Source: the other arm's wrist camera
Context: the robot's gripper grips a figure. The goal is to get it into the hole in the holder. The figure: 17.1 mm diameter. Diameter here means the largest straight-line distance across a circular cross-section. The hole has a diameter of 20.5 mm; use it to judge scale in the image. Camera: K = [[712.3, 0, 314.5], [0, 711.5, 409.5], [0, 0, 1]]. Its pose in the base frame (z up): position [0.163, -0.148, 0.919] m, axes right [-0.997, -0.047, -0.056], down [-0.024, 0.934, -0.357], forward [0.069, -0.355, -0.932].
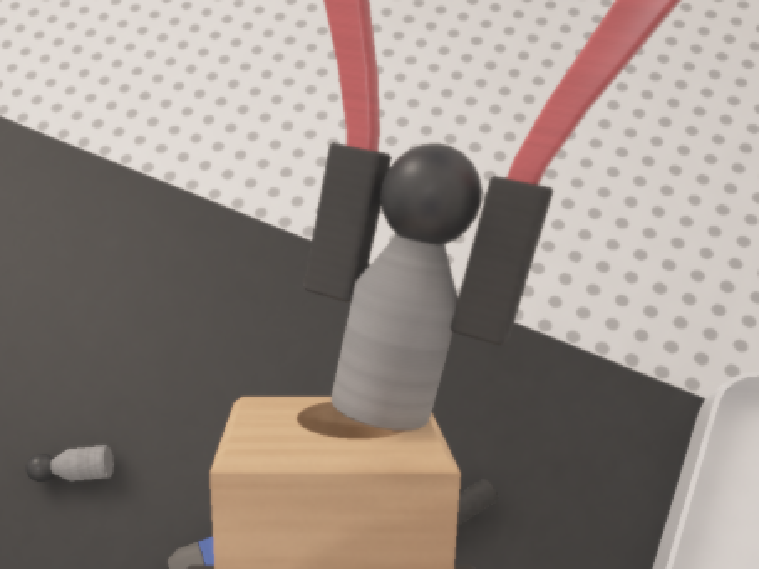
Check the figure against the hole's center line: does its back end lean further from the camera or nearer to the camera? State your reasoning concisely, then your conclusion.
If it were straight, the figure would be seen about 71° from end-on
It's seen about 70° from end-on
Its back end leans 71 - 70 = 1° nearer to the camera, so its leading end points further from the camera
Answer: nearer
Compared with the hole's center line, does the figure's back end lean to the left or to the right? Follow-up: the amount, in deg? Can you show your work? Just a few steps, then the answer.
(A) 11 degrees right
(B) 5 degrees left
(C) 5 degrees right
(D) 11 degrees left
Leading end at (379, 411)
30 mm back along its center line: (421, 235)
If it were straight, that would be at (384, 231)
The difference has a component of 36.4 px to the right
At about 6.4 px/mm, that's 36.4 / 6.4 = 5.7 mm
Its back end leans asin(5.7 / 30) = 11° that way, so its leading end points to the left
Answer: A
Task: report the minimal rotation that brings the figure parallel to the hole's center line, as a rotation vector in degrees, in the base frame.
[2, 7, 8]
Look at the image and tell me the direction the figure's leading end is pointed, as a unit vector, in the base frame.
[0.19, 0.74, -0.65]
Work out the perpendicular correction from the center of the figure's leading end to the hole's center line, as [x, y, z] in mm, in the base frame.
[4.1, -0.5, -0.6]
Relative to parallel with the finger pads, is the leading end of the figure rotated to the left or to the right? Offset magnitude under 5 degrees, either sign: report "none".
none
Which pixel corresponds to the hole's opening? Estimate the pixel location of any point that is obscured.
(355, 418)
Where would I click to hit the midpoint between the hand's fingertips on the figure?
(403, 313)
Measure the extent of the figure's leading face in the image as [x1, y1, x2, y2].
[333, 393, 425, 431]
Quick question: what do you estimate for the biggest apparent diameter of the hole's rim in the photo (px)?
118 px
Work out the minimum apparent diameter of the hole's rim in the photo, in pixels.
39 px
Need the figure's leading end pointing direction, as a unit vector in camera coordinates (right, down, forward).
[-0.19, 0.91, 0.36]
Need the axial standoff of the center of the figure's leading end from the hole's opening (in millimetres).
1.6 mm
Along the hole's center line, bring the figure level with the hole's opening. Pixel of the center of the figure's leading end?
(379, 420)
